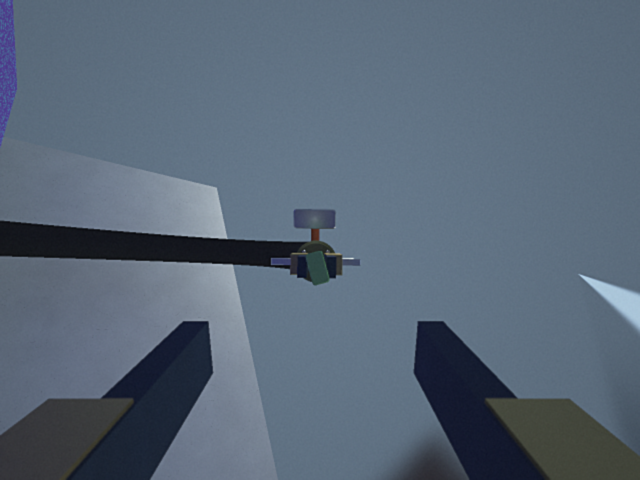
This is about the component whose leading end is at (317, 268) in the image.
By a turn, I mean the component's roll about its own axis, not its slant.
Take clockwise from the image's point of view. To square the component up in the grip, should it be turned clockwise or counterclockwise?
clockwise
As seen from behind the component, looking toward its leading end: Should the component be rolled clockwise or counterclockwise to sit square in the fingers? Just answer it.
counterclockwise
